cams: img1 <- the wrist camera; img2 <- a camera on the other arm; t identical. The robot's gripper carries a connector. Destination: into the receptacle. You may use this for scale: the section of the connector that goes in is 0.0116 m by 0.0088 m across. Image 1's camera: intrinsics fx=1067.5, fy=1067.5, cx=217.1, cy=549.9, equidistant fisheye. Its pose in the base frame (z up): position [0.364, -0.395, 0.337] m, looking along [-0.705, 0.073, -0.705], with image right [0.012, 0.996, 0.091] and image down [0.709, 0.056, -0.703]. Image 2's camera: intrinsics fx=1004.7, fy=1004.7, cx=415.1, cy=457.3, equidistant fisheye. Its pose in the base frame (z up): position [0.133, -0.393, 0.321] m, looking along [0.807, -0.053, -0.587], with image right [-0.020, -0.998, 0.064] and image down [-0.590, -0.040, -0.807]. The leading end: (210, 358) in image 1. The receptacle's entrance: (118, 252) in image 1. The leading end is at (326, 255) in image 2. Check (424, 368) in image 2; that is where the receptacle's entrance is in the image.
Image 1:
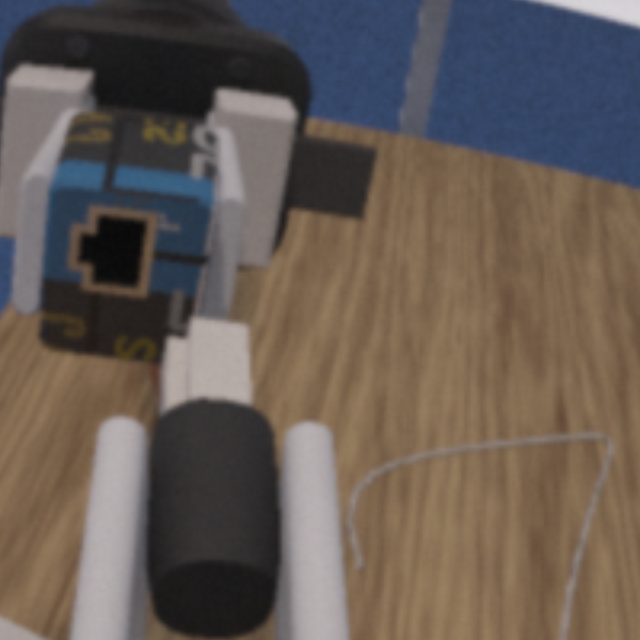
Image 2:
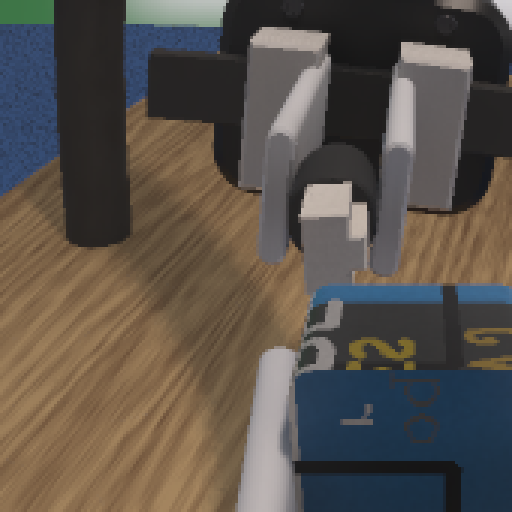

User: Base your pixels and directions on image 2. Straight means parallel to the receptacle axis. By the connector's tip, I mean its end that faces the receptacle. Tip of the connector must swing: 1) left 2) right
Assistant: 1
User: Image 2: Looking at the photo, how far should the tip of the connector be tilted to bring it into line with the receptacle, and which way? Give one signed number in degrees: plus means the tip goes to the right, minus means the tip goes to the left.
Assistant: -2°
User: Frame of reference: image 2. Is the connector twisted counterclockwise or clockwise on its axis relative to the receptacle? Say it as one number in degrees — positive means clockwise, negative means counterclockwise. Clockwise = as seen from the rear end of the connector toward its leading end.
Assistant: 1
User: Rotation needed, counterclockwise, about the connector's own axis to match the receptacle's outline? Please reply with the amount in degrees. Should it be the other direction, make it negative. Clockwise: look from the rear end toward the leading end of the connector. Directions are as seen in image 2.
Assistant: 1
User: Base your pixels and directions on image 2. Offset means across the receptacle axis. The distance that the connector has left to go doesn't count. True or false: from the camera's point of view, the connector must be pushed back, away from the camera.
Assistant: True
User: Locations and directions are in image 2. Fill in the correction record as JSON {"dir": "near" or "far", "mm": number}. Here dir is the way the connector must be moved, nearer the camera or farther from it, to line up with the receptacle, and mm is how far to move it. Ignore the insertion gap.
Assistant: {"dir": "far", "mm": 2.6}
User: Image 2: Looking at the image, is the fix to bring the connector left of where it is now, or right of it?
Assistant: The fix is to bring it right.
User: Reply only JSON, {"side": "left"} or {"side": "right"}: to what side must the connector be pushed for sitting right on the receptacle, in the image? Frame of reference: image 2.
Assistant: {"side": "right"}
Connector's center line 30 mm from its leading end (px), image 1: (213, 545)
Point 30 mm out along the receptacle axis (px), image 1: (96, 390)
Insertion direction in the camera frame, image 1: [0.02, -0.76, 0.65]
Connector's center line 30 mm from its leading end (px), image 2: (335, 190)
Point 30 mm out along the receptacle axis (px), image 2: (422, 273)
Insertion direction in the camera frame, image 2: [0.00, 0.53, -0.85]
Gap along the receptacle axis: 26.2 mm
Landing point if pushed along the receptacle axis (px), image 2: (308, 336)
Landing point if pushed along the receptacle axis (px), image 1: (215, 240)
